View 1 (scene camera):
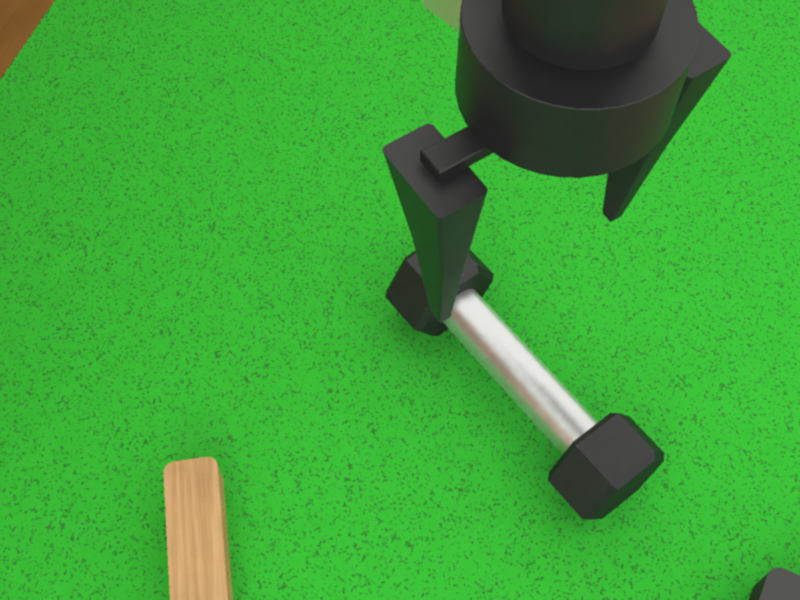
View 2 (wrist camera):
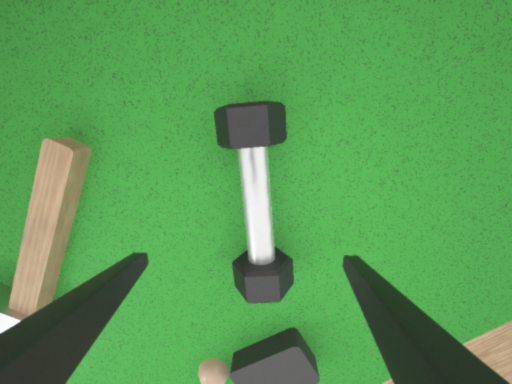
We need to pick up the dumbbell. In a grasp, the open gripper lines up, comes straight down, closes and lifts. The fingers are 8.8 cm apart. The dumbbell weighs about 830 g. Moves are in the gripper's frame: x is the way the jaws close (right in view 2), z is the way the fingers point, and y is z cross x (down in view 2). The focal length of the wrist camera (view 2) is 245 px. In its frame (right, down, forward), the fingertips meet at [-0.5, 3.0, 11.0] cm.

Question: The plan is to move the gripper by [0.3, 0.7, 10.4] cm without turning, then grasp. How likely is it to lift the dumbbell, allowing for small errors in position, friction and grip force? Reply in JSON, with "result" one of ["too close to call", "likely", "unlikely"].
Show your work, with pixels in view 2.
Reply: Open fingertips: [207, 203] and [308, 204]
Their height above the table: 2.0 cm
Way in: clear.
The fingers overlap it by 1.6 cm from their tips.
Width at the pads: 2.4 cm
Once gripped, the pads press on it about 5° from head-on.
Weight: about 830 g
Center of mass: [257, 205], 0.1 cm horizontally from the middle of where it's gripped
The pads can hold that.
Answer: {"result": "likely"}
